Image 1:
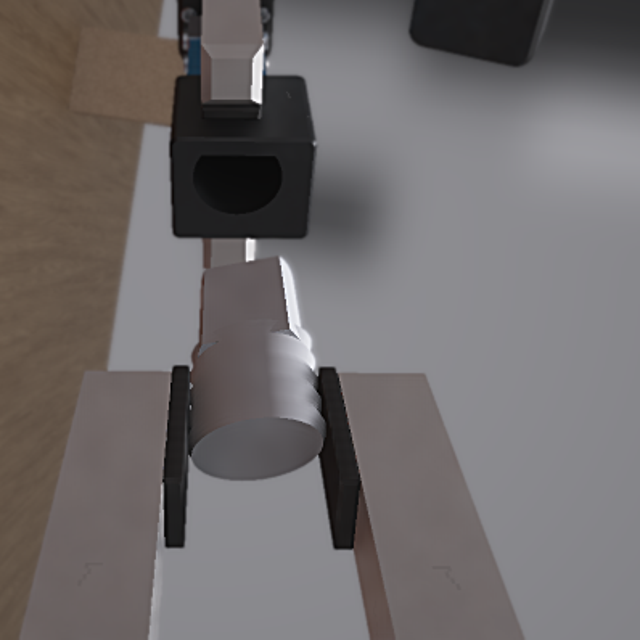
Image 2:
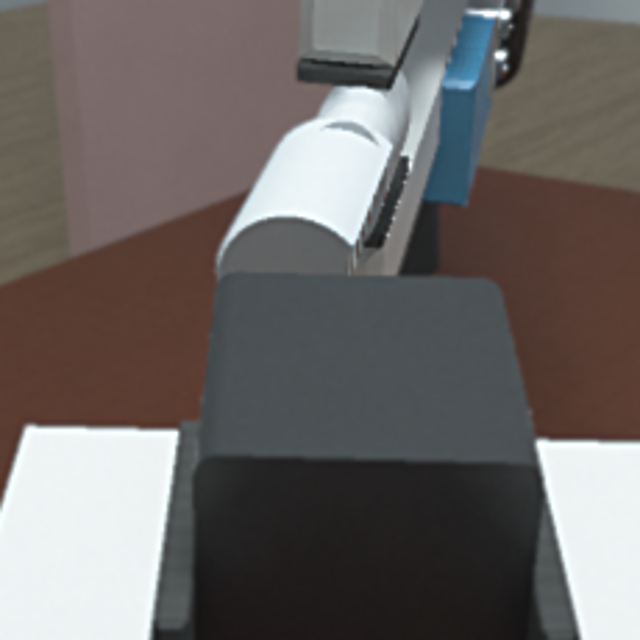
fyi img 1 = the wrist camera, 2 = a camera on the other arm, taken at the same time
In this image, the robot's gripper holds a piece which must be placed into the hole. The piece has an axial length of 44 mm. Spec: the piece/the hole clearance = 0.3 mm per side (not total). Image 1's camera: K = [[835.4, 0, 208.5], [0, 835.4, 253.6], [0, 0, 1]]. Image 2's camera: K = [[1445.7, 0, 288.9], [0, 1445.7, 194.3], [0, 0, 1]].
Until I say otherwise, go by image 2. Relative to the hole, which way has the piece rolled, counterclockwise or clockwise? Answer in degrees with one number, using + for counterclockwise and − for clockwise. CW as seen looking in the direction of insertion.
12

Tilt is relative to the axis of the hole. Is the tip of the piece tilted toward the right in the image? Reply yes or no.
no

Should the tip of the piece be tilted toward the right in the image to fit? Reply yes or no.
yes

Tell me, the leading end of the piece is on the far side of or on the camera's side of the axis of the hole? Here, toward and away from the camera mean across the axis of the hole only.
Camera's side

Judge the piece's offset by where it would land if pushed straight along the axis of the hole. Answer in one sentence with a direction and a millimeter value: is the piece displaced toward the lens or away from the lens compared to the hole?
It is displaced 2.0 mm toward the lens.

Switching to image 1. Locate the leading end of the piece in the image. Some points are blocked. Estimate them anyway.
(246, 283)

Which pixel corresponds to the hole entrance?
(237, 178)

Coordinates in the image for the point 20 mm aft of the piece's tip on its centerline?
(250, 346)

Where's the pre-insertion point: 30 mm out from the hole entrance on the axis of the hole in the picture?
(240, 280)

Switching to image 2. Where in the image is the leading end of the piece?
(293, 285)

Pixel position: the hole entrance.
(389, 420)

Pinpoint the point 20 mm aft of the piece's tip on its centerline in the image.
(331, 200)

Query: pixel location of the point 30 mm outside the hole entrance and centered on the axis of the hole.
(375, 256)

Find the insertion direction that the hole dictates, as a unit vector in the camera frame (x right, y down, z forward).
[-0.01, 0.43, -0.90]

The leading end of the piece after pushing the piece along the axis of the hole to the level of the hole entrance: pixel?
(290, 403)

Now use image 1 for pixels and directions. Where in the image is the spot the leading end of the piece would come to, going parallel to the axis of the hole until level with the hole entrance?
(244, 214)

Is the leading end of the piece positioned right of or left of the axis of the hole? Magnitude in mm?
Right, 1.0 mm

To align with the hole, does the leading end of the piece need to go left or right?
Left
